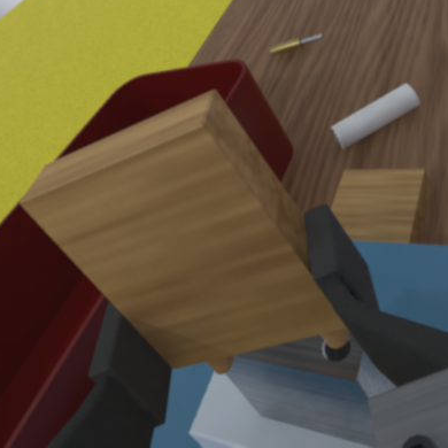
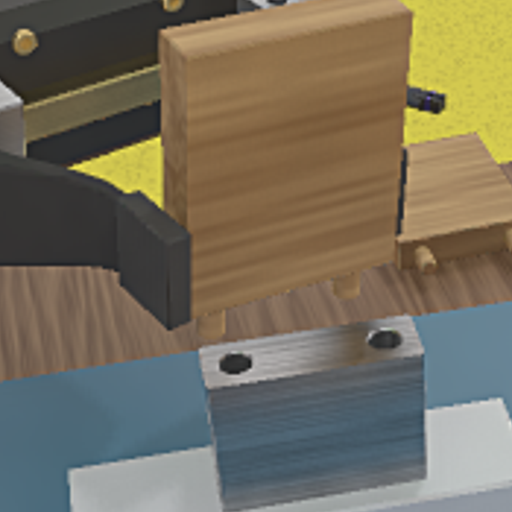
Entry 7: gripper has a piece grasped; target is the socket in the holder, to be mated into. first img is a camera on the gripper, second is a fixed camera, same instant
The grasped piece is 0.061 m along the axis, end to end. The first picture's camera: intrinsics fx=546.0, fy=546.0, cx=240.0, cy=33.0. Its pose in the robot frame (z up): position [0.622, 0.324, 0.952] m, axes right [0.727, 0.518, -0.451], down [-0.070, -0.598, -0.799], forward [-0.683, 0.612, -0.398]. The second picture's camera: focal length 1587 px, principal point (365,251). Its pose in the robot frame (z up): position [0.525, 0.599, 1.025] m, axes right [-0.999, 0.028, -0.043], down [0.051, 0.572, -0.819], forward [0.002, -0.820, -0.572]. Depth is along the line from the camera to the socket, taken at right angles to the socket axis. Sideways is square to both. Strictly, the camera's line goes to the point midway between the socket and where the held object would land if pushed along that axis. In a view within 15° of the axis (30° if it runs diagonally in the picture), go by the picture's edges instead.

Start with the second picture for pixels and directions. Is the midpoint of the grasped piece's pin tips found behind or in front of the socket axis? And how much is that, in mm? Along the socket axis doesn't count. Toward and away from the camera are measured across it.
behind, 5.3 mm
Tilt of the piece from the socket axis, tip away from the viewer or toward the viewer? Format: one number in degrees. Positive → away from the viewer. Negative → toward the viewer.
1.0
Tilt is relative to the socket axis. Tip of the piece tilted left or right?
Left
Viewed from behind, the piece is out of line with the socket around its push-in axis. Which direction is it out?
Counterclockwise
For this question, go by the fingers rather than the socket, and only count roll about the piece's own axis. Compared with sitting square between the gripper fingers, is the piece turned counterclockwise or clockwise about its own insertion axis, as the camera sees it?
Clockwise
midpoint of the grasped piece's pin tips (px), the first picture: (279,351)
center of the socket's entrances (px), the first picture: (281,336)
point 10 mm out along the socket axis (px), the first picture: (263,311)
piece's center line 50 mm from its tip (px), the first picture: (149,190)
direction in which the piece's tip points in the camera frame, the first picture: [0.52, 0.79, 0.32]
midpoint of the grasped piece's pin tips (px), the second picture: (279,312)
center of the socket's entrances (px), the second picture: (310,350)
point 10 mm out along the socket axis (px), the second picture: (307,308)
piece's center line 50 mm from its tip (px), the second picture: (287,80)
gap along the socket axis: 5.5 mm
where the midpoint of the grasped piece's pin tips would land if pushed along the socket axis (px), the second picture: (281,335)
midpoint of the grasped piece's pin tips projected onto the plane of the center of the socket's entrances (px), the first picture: (290,365)
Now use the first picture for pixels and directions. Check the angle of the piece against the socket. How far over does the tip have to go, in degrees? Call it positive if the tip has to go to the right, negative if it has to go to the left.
-1.8°
